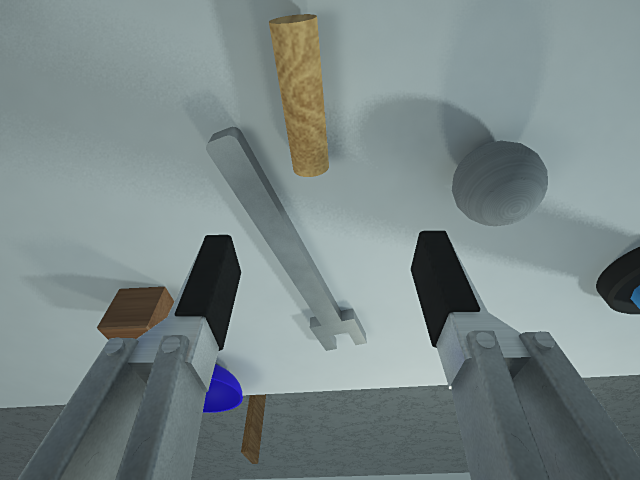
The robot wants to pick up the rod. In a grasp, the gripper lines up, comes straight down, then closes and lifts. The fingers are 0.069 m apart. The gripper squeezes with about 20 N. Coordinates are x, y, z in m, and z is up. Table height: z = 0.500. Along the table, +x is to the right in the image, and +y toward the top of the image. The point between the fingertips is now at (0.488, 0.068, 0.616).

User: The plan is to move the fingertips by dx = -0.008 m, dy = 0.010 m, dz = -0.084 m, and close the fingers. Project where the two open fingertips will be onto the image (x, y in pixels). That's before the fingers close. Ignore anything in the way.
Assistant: (247, 137) and (370, 134)

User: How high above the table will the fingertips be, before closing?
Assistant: 0.032 m

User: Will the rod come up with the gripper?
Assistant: No

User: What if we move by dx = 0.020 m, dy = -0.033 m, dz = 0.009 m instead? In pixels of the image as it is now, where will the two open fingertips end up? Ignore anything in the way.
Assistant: (292, 322) and (450, 319)

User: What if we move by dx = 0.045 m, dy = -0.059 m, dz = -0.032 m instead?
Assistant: (341, 287) and (459, 285)

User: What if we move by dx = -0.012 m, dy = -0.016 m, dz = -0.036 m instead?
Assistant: (231, 227) and (367, 224)

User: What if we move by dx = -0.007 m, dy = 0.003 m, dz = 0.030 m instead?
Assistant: (196, 316) and (415, 313)
